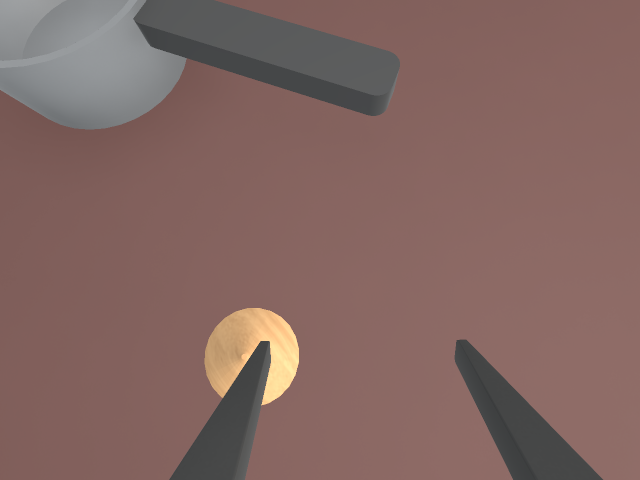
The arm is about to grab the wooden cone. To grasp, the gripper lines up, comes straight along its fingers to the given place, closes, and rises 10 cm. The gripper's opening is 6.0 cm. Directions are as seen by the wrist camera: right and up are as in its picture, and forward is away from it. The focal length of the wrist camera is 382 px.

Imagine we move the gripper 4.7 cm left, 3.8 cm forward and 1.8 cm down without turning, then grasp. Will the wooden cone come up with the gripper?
No

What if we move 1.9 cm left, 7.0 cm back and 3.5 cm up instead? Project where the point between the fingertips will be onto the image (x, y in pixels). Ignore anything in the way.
(285, 244)

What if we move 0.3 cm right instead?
(372, 349)
